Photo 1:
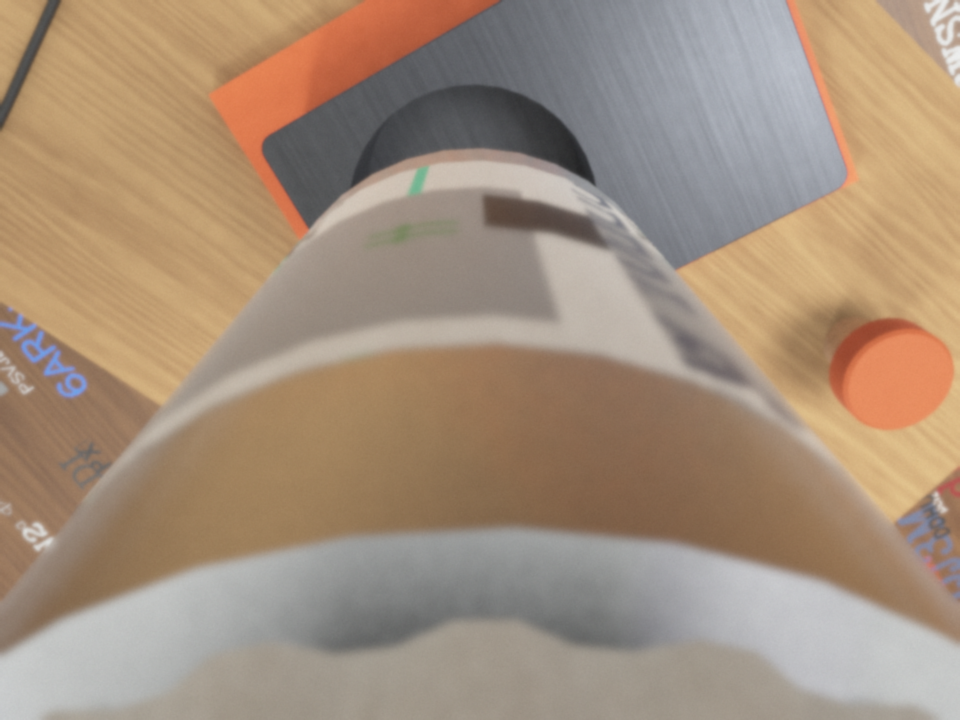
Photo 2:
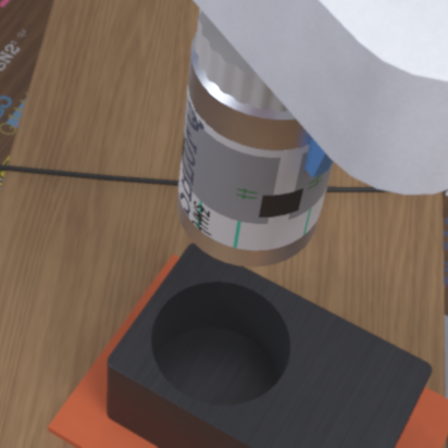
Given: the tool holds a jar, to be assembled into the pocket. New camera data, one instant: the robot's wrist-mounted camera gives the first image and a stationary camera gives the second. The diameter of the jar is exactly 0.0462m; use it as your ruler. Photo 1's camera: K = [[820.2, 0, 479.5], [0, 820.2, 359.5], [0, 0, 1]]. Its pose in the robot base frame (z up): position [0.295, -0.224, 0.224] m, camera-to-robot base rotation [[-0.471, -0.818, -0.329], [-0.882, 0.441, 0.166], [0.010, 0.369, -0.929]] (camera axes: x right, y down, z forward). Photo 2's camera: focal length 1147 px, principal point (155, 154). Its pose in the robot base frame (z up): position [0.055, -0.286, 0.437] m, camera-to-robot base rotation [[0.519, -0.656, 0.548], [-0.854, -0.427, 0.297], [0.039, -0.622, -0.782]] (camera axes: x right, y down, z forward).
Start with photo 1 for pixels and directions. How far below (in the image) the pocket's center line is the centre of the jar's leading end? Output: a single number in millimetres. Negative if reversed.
-2

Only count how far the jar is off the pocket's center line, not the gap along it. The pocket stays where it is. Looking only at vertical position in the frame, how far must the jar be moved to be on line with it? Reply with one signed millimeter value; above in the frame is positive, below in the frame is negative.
-2 mm

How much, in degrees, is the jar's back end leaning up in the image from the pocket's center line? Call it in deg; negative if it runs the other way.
0
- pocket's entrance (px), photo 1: (473, 216)
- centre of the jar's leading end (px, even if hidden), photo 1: (474, 345)
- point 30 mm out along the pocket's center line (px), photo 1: (474, 250)
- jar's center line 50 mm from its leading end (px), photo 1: (477, 633)
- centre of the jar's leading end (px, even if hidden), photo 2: (247, 210)
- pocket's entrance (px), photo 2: (220, 341)
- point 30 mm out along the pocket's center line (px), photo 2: (227, 300)
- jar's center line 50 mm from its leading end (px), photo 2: (264, 111)
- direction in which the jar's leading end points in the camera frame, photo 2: [-0.04, 0.62, 0.78]
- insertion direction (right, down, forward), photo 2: [-0.04, 0.62, 0.78]
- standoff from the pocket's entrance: 84 mm
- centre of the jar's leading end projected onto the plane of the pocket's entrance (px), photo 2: (225, 338)
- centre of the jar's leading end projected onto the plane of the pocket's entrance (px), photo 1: (473, 206)

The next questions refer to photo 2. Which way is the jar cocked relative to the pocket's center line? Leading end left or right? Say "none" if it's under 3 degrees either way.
none
